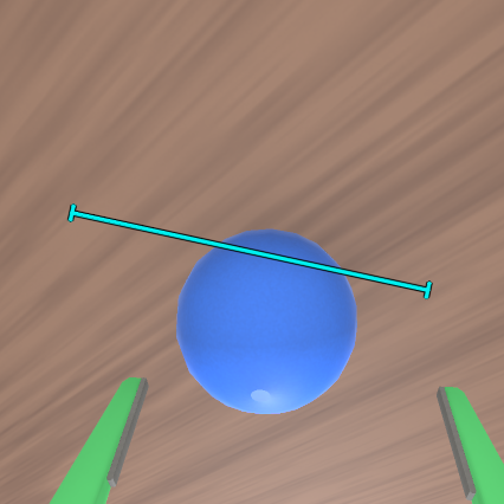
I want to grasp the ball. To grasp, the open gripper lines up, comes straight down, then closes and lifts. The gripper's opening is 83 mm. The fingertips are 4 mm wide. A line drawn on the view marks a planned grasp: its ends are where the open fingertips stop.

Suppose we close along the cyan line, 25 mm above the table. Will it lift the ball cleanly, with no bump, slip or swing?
No
